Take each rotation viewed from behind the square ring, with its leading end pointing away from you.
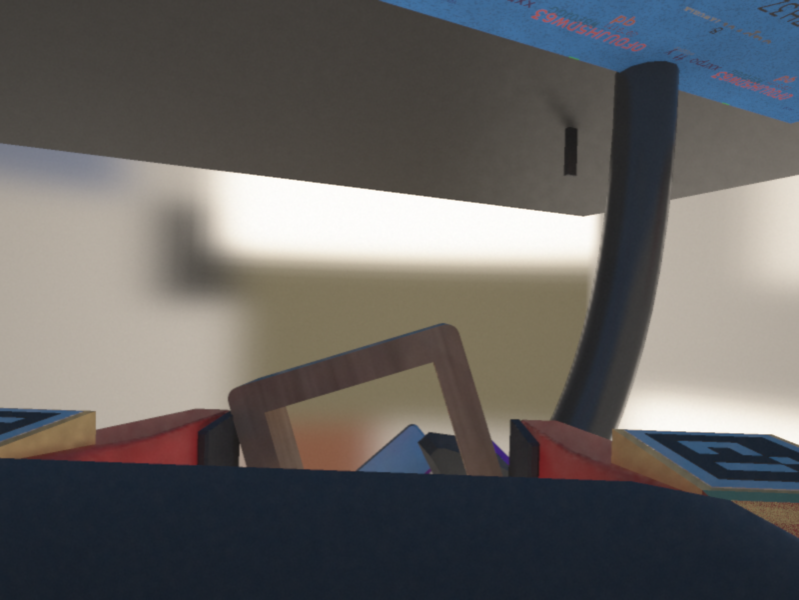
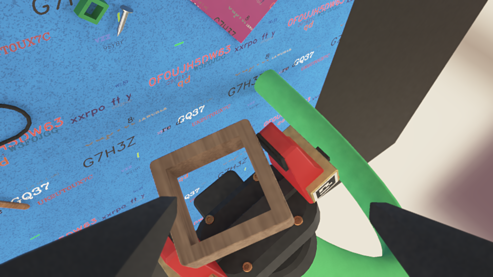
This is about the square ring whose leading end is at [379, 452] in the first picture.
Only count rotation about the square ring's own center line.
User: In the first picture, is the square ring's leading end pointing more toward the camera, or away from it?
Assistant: away

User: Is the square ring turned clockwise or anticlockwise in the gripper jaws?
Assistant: anticlockwise
